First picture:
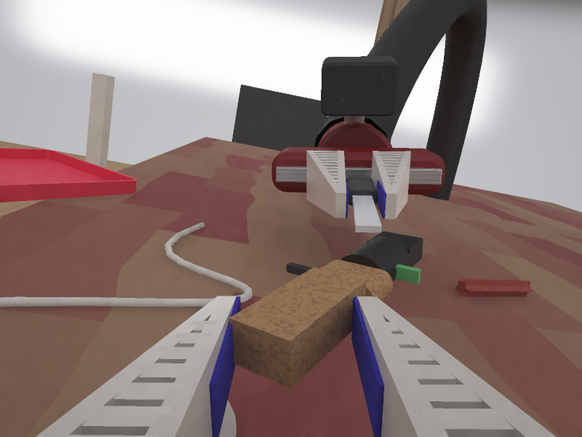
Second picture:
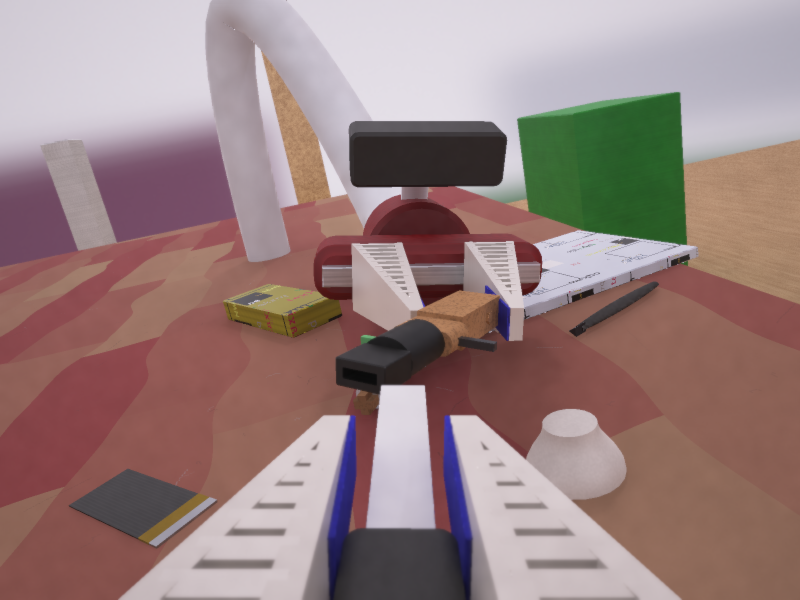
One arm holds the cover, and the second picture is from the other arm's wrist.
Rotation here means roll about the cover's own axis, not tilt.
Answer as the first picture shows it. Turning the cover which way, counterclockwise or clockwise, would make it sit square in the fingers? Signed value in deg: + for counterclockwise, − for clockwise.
0

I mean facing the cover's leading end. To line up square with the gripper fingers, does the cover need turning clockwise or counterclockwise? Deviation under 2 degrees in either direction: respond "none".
none
